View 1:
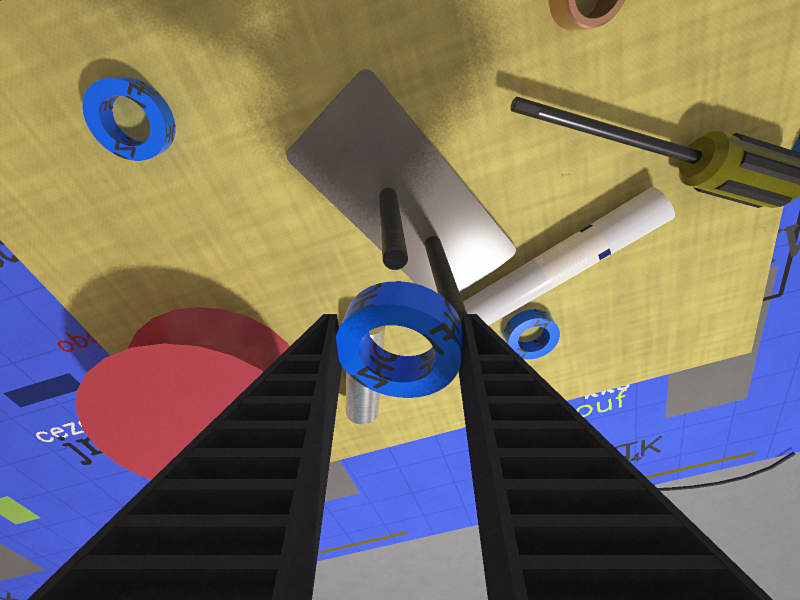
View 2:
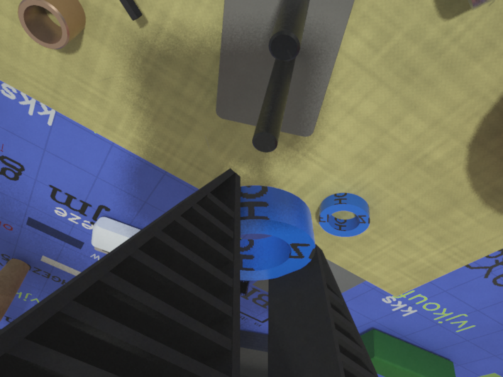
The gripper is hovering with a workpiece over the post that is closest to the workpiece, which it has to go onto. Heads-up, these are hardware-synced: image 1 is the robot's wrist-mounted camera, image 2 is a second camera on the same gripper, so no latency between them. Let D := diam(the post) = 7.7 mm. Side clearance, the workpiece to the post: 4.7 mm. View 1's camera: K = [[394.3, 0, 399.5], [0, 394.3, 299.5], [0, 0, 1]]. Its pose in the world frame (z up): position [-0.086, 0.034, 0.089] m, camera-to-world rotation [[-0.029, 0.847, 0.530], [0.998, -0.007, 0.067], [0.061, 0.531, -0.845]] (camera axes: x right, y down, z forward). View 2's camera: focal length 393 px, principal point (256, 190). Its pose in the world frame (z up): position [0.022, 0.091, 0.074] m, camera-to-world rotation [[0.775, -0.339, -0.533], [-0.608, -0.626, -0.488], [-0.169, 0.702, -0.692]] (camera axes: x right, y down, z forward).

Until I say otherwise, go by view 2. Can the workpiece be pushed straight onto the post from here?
Not yet. Swing the workpiece's rear end 12° left and 5° to the near side, pivoting on its leading end. Then guide it straight on.
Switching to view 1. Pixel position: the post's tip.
(395, 259)
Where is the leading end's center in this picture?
(402, 329)
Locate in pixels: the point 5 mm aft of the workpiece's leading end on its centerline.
(399, 343)
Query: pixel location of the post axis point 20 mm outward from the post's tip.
(399, 294)
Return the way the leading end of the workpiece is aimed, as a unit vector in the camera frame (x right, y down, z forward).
[0.15, -0.59, 0.79]
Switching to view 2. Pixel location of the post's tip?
(264, 143)
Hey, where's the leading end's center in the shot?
(252, 221)
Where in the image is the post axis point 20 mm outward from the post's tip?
(252, 191)
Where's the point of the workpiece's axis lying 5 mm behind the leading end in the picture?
(253, 239)
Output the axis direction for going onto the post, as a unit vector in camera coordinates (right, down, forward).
[0.17, -0.70, 0.69]
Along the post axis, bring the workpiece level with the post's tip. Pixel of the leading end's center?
(271, 139)
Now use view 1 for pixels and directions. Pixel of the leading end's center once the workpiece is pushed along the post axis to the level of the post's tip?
(395, 267)
